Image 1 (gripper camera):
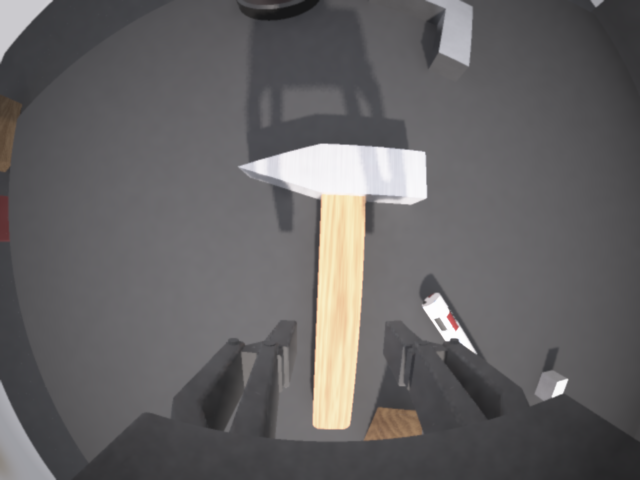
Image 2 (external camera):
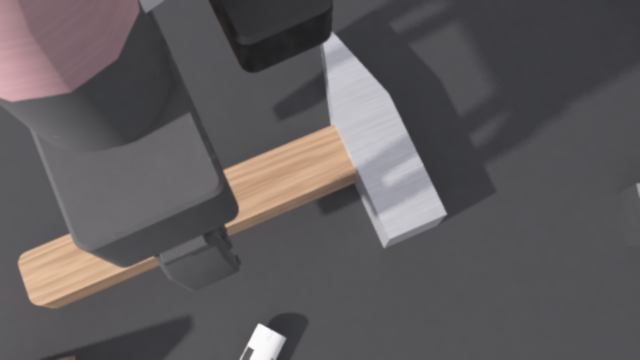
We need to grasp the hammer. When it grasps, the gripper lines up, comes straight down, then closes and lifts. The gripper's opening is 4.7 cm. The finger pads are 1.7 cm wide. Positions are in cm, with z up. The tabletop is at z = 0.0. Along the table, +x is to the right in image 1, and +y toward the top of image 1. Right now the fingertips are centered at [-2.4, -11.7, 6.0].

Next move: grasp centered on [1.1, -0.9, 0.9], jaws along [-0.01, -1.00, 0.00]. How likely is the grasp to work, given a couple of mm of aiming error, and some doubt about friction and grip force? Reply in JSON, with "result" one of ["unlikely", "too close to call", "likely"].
{"result": "unlikely"}
